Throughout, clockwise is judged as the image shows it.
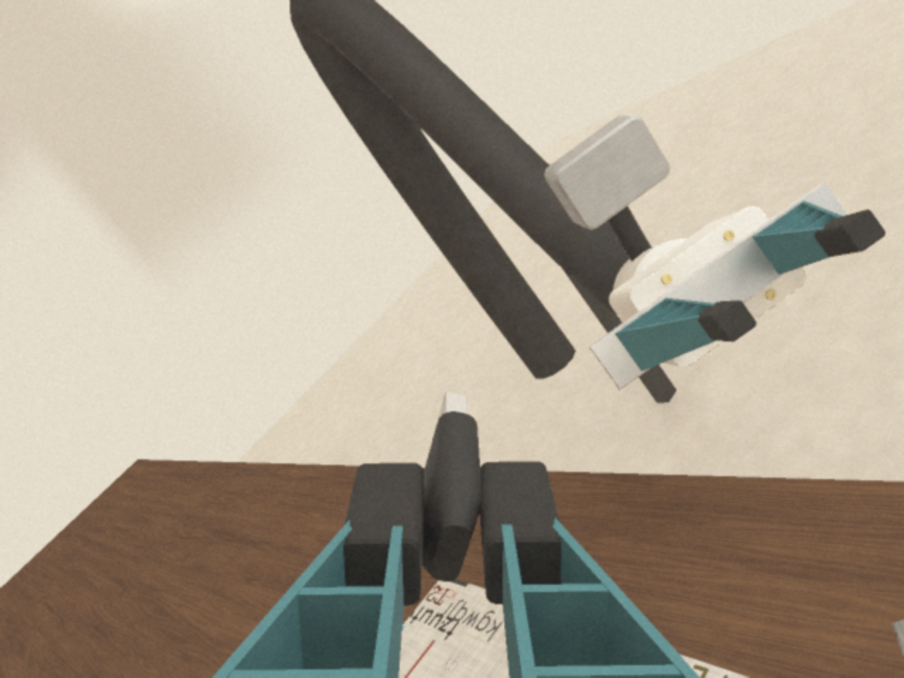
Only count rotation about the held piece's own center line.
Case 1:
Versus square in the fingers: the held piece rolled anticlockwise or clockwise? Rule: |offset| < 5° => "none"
Clockwise
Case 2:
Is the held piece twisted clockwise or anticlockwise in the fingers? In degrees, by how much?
14° clockwise
